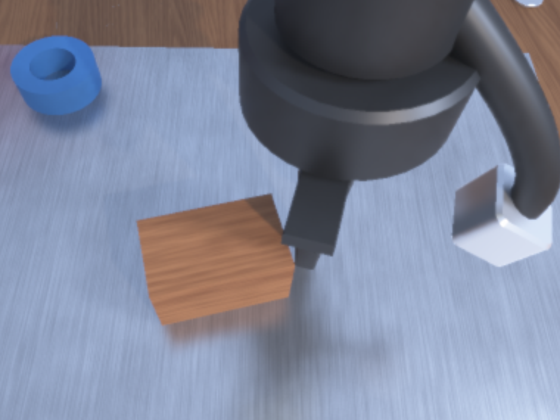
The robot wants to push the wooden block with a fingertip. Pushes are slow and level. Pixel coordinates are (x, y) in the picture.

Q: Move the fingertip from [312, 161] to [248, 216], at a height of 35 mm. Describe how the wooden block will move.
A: It slides along with almost no turn.
